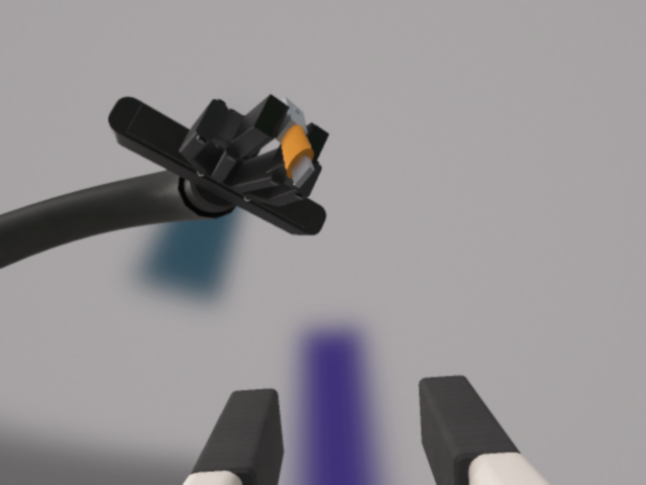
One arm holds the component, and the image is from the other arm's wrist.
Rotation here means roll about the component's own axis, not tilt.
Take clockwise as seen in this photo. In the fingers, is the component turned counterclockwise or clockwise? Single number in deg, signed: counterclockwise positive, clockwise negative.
-7
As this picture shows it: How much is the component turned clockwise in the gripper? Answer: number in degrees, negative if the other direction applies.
7
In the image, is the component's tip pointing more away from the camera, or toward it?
toward
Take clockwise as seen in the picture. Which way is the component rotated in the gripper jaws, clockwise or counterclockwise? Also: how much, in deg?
clockwise, 7°
